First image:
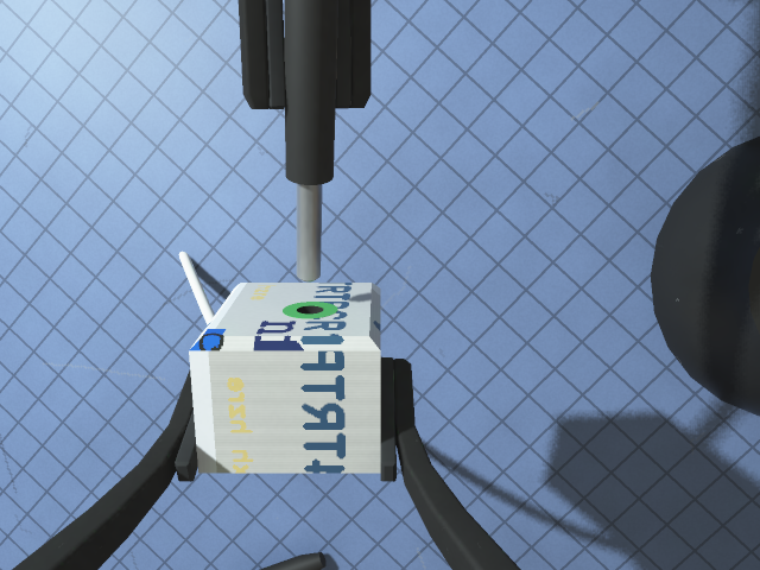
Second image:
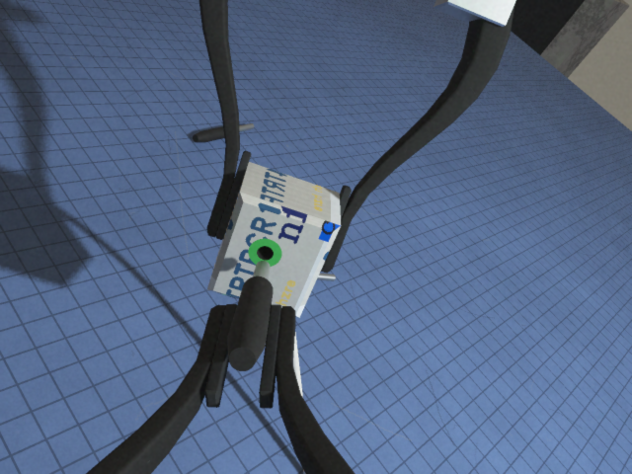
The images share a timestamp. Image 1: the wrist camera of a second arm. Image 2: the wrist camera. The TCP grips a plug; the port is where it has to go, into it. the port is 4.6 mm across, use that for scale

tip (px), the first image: (308, 277)
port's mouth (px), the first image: (310, 310)
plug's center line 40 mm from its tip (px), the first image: (311, 25)
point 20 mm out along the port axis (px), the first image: (306, 190)
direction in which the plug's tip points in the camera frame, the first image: [-0.06, 0.86, 0.51]
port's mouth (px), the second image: (265, 253)
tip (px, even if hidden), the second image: (263, 267)
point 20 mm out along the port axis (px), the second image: (257, 296)
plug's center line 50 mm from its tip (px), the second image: (243, 352)
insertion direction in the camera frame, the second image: [0.01, -0.50, 0.86]
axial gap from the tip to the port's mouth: 0.005 m
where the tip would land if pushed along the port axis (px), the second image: (264, 256)
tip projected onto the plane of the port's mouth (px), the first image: (309, 308)

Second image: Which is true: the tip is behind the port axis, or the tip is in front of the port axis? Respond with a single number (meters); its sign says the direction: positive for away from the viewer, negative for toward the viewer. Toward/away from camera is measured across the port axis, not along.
0.001

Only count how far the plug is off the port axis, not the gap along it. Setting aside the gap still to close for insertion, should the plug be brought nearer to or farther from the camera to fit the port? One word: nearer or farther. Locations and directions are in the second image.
nearer

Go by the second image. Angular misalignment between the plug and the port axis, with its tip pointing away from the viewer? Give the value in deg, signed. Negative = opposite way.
15

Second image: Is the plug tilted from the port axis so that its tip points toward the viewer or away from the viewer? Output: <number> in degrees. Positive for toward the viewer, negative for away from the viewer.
-15

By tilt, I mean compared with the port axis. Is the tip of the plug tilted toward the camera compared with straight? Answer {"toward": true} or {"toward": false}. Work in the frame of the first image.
{"toward": false}
